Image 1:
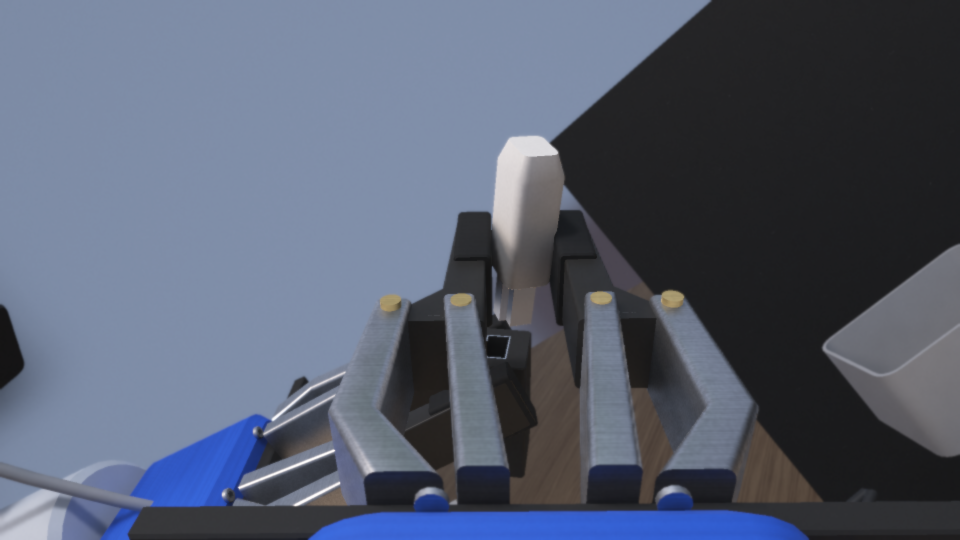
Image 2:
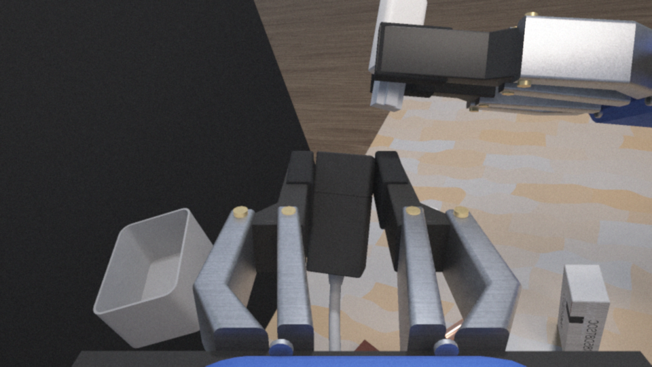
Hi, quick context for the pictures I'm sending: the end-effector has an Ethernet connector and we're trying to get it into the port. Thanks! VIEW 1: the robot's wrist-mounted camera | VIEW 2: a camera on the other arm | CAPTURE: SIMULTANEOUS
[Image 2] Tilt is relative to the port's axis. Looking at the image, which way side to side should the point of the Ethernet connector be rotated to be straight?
Right

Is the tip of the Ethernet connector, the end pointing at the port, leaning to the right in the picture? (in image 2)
No
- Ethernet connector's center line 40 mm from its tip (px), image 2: (400, 17)
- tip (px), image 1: (513, 314)
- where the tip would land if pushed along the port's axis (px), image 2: (380, 158)
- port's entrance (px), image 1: (496, 346)

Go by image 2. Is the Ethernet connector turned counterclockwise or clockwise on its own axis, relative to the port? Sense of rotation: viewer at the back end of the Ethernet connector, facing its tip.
counterclockwise

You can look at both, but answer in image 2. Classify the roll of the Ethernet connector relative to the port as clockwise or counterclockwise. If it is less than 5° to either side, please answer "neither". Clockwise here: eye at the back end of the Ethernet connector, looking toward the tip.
counterclockwise
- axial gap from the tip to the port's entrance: 22 mm
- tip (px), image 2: (385, 107)
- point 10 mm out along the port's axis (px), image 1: (496, 321)
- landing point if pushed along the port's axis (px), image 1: (513, 372)
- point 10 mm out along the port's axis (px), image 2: (349, 130)
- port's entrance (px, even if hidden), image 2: (347, 154)

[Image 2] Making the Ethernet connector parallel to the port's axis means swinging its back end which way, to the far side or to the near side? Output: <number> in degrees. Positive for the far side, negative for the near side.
-5

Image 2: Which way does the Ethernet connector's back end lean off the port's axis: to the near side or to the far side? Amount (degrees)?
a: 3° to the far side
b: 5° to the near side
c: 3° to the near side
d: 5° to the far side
d

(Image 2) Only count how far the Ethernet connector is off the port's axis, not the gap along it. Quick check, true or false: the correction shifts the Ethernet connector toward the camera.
True

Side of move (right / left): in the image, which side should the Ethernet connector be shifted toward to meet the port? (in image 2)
Left

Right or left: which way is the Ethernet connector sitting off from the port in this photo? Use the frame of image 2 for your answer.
right
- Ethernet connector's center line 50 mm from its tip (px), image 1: (531, 157)

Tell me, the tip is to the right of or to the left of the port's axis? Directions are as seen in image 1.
right

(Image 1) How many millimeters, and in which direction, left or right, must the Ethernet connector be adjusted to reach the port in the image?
5 mm, left
